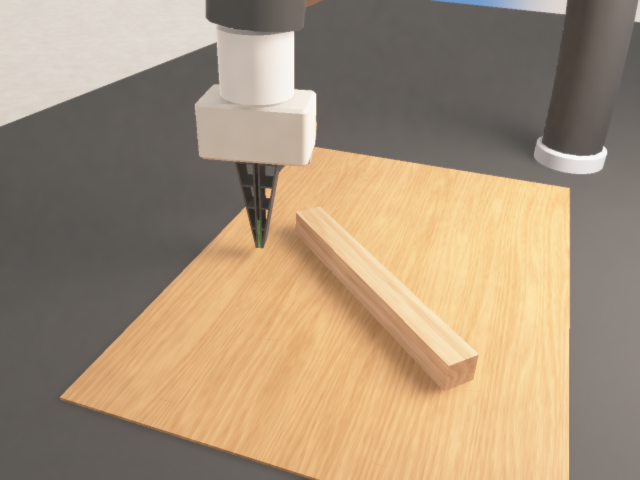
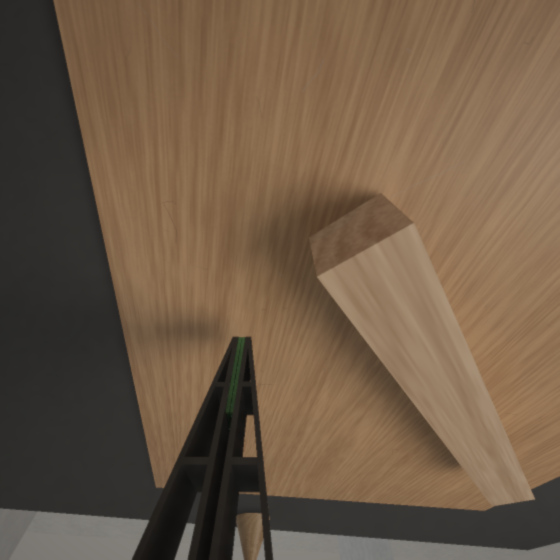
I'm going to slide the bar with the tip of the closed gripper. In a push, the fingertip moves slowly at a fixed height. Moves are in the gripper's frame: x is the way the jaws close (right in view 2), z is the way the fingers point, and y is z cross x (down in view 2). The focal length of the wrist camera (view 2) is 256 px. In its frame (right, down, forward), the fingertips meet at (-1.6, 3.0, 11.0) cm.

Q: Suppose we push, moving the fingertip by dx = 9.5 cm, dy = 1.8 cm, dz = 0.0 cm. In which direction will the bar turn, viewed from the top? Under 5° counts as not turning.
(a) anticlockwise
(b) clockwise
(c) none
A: b

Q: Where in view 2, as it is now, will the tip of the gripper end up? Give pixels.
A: (450, 375)

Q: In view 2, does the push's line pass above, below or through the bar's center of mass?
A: Above it
